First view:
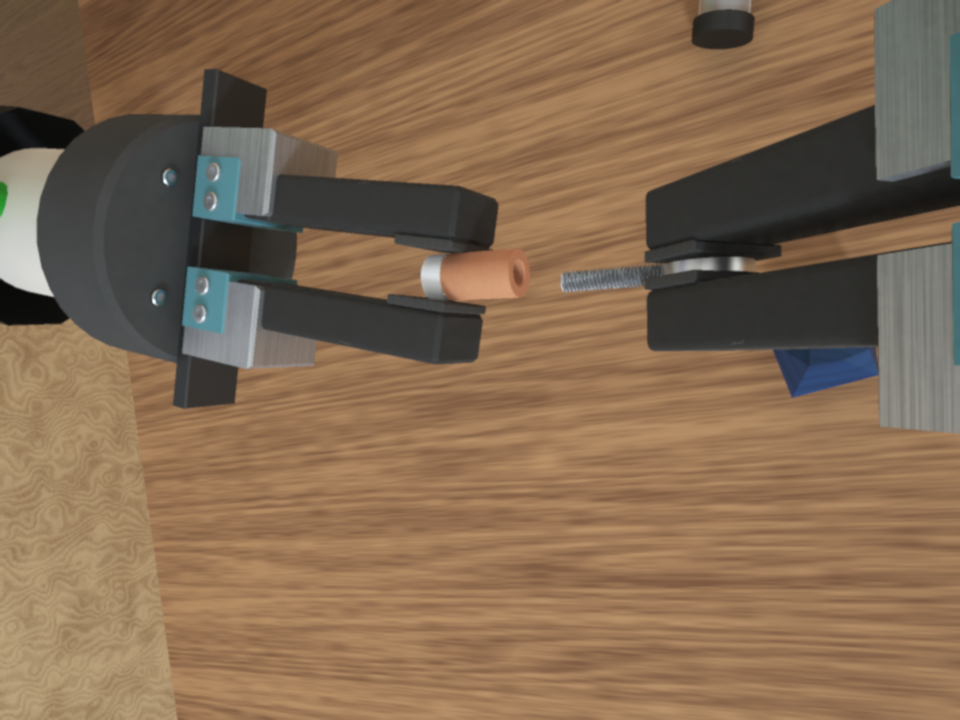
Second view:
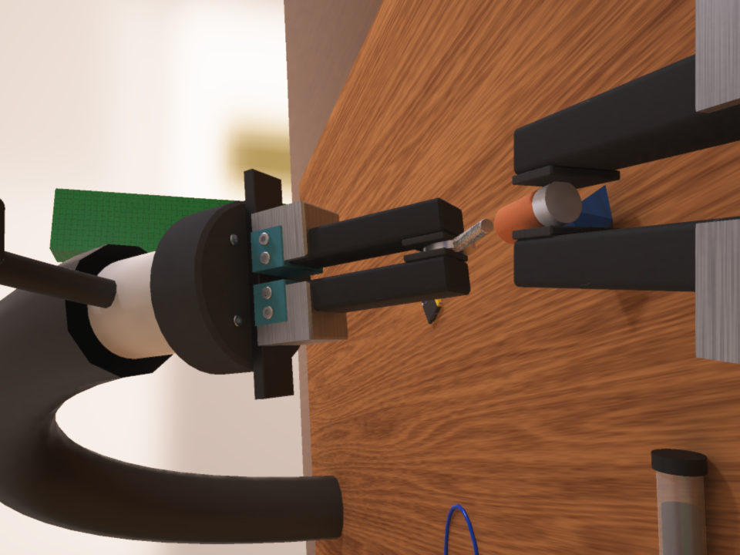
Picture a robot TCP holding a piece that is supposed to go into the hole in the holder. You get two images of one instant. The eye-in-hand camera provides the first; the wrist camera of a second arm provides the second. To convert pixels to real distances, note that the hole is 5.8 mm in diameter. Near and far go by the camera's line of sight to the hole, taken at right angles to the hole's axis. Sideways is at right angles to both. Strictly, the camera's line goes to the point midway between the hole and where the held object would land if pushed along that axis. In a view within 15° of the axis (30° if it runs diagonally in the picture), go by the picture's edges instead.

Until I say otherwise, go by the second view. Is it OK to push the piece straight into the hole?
Not yet. Tilt the piece's back end 4° up in the image and 4° toward the camera, pivoting on its tip. Shift the piece 2.9 mm down in the image. Then slide it straight in.
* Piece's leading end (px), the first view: x=563, y=281
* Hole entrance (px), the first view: x=519, y=272
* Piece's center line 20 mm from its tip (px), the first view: x=652, y=275
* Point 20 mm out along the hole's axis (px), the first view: x=600, y=267
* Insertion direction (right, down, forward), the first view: [-0.87, 0.00, 0.49]
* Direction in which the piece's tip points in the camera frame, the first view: [-0.92, 0.03, 0.40]
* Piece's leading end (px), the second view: x=487, y=225
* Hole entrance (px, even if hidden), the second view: x=510, y=224
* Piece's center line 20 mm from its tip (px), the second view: x=461, y=241
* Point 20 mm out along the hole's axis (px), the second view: x=476, y=240
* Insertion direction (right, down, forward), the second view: [0.34, -0.17, -0.93]
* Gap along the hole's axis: 11.5 mm
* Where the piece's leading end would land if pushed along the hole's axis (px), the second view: x=507, y=215
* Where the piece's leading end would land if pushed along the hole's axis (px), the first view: x=517, y=284

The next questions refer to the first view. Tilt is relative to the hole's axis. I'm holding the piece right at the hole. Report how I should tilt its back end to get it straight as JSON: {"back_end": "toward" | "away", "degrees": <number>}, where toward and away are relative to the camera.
{"back_end": "toward", "degrees": 6}
